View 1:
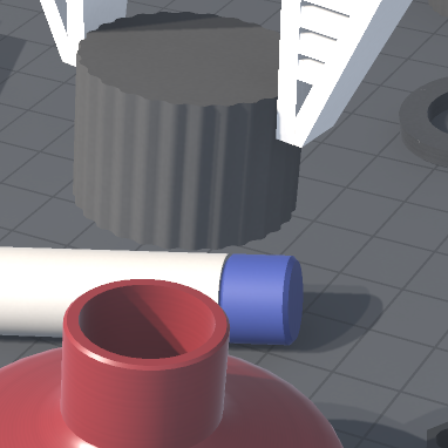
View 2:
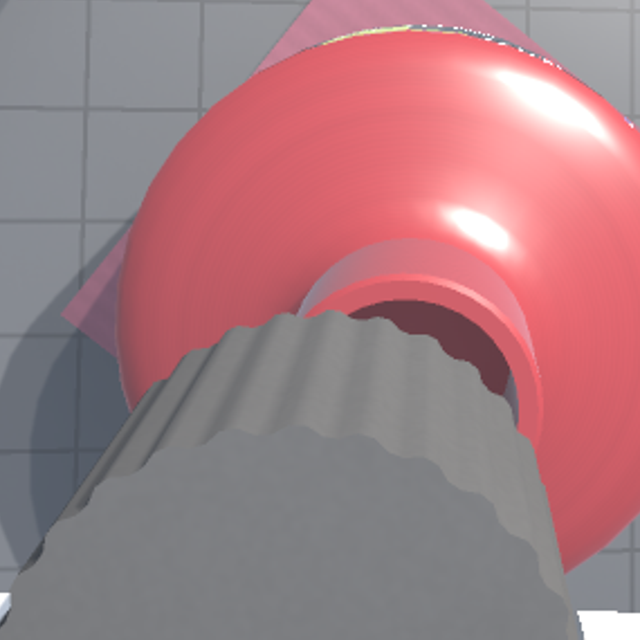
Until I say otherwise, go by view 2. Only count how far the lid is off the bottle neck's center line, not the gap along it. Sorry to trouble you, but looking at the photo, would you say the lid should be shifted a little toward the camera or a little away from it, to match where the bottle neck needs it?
toward

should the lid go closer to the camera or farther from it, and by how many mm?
closer to the camera, 1.2 mm

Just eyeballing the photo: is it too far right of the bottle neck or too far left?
It's too far left.
